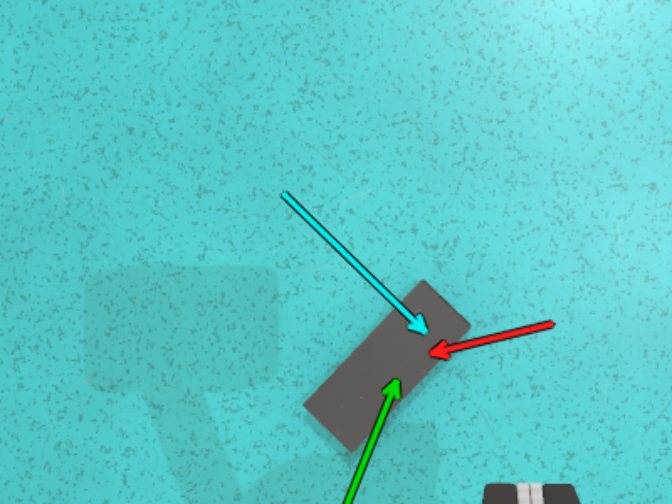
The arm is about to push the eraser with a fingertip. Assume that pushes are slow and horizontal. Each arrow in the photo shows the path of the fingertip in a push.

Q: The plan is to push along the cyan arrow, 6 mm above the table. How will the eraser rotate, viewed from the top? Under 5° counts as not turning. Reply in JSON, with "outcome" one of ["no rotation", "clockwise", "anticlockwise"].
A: {"outcome": "clockwise"}
